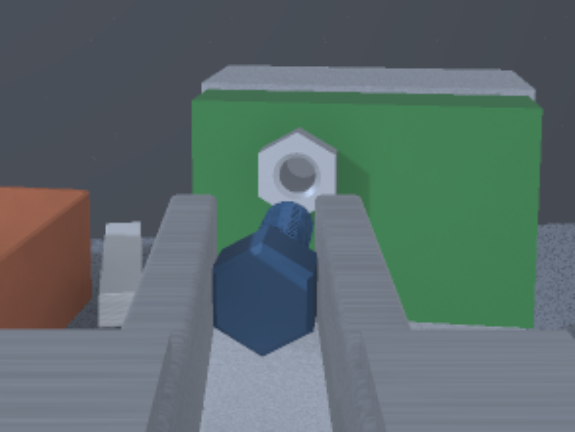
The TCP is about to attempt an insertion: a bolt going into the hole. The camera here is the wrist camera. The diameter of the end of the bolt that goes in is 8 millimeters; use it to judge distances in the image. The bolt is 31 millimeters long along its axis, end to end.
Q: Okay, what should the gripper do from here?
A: Shift the bolt 4.9 mm to the left and 8.2 mm toward the bottom of the picture. Then slide it straight in.

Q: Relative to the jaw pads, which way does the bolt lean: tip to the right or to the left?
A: Right

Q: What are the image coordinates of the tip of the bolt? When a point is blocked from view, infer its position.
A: (288, 224)

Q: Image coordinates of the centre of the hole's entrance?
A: (296, 176)

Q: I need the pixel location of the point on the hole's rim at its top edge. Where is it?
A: (296, 158)

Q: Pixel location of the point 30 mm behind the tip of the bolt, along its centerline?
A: (261, 301)

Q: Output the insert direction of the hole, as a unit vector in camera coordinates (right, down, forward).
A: [0.13, -0.12, 0.98]

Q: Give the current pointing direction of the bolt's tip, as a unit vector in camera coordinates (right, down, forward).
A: [0.13, -0.13, 0.98]

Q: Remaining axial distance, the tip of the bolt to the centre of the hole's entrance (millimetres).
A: 62.7 mm

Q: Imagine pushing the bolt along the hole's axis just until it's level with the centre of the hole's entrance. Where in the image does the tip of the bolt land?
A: (318, 141)

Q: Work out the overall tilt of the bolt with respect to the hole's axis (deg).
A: 0°
